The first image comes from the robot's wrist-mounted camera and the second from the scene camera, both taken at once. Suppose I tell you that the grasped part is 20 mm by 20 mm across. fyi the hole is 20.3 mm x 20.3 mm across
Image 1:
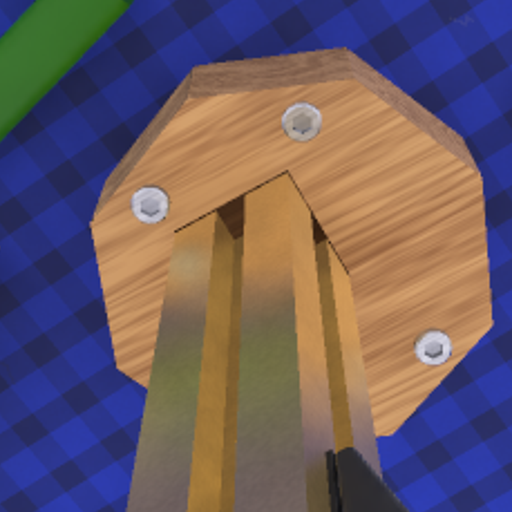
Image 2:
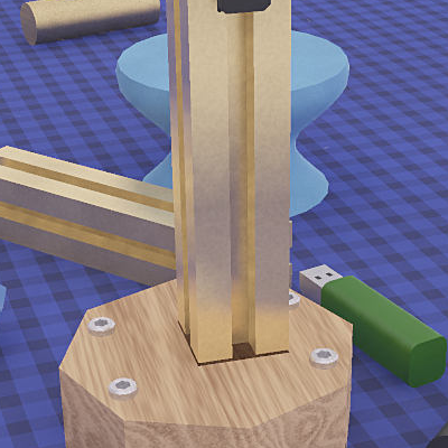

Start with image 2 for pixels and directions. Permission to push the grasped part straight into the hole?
Yes. It's lined up and straight, so guide it straight in.
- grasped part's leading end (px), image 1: (262,255)
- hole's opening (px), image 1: (262,253)
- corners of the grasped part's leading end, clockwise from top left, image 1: (175,233), (287,172), (349,277), (239,334)
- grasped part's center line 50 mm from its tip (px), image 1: (263,410)
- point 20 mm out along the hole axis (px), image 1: (262,305)
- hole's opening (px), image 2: (232,336)
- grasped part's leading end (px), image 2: (232,333)
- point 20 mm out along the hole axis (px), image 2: (230,255)
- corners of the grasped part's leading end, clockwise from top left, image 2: (177,318), (263,306), (288,349), (198,363)
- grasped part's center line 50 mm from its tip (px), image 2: (228,120)
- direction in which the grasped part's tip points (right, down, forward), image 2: [0.01, 0.89, 0.45]
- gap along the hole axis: 1 mm
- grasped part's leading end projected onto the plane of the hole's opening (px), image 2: (232,336)
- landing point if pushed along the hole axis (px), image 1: (262,253)
